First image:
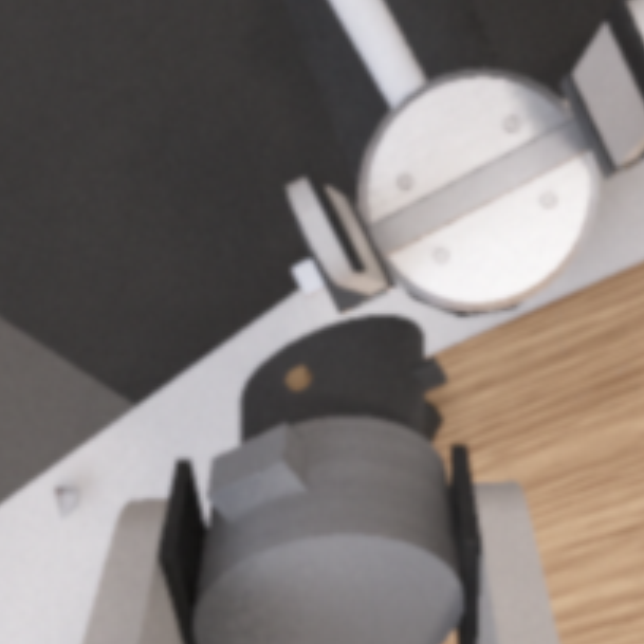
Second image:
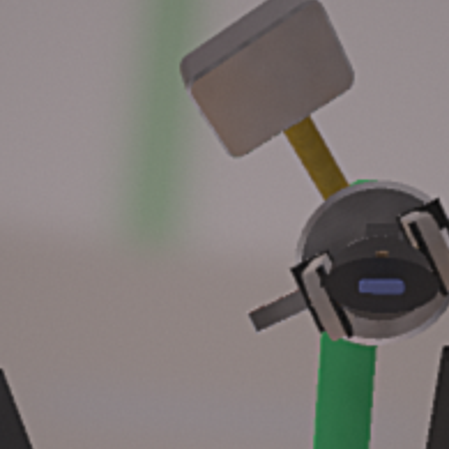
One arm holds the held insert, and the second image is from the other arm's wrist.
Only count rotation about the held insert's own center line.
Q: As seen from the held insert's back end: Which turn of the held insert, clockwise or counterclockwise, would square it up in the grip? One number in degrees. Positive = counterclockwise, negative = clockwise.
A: -27
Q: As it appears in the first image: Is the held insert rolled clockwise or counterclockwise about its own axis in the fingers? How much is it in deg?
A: 27° counterclockwise
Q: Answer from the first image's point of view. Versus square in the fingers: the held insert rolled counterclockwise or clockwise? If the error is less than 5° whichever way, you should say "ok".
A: counterclockwise
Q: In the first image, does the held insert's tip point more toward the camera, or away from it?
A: away
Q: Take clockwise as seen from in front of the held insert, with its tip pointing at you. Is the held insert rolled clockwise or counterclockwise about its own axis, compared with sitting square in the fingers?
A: clockwise
